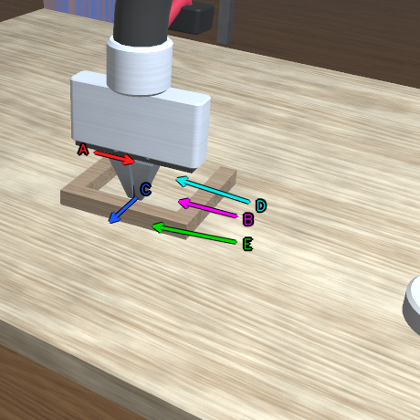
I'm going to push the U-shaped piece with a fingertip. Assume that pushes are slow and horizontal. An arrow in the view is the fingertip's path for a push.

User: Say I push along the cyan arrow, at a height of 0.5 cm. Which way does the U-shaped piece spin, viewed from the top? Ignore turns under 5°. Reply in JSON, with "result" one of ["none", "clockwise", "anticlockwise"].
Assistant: {"result": "anticlockwise"}
